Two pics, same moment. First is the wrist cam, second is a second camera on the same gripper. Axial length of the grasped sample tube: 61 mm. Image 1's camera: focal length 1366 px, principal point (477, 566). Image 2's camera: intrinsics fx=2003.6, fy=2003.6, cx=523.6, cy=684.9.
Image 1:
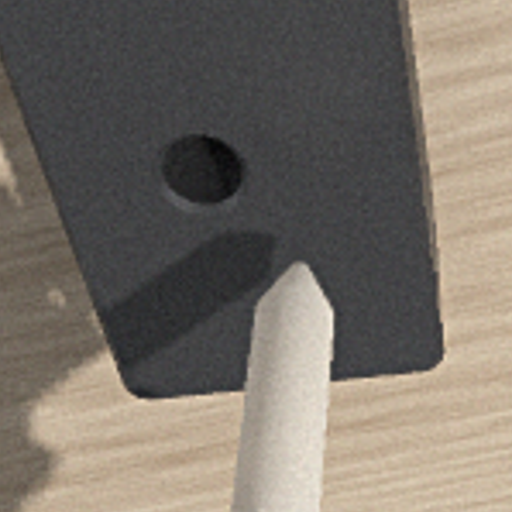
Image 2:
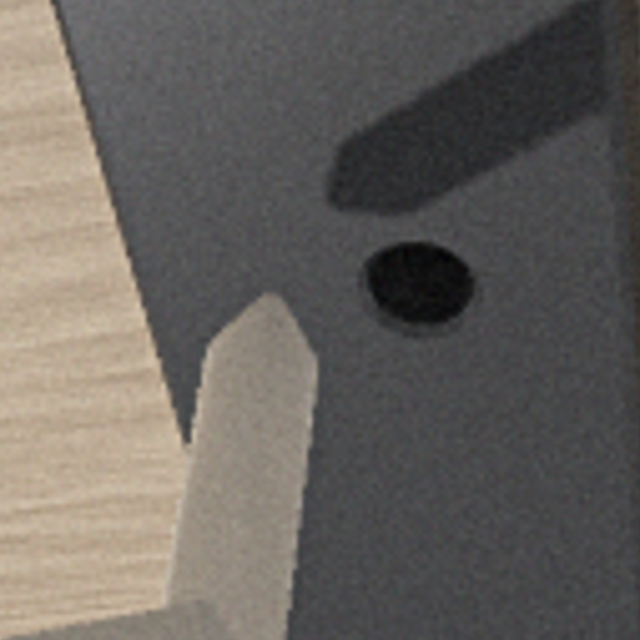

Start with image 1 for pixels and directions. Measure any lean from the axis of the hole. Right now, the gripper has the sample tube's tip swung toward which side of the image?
Right
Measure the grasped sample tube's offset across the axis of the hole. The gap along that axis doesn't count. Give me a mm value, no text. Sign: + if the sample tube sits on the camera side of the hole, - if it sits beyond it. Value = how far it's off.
-4.4
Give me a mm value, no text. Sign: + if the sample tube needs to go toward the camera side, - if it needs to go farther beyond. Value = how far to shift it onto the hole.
4.4
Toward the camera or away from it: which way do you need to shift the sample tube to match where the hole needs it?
Toward
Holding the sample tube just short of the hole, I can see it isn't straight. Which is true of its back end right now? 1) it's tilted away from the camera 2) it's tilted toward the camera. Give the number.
1
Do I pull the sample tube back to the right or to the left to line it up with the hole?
left
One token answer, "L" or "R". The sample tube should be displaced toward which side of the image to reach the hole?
L
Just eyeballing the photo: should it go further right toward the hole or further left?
It should go further left.
